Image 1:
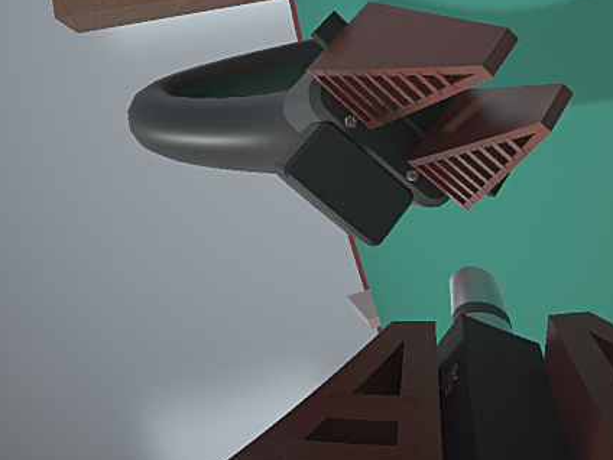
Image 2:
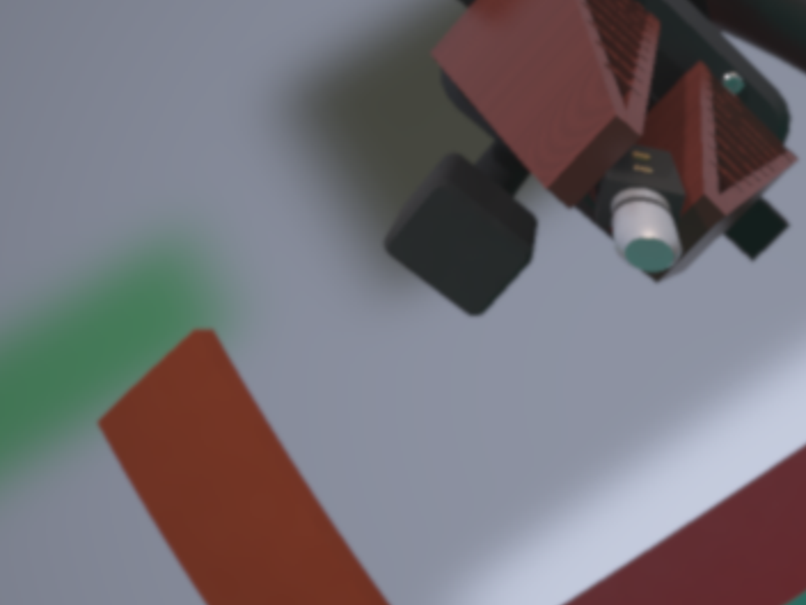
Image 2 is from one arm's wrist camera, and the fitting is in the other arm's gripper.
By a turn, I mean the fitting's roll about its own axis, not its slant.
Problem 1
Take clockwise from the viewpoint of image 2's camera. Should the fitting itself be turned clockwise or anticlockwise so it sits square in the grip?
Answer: clockwise
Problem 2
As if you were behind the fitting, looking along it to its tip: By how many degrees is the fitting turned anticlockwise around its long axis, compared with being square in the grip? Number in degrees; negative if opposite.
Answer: -30
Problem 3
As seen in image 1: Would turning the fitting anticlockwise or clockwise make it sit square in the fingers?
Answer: anticlockwise
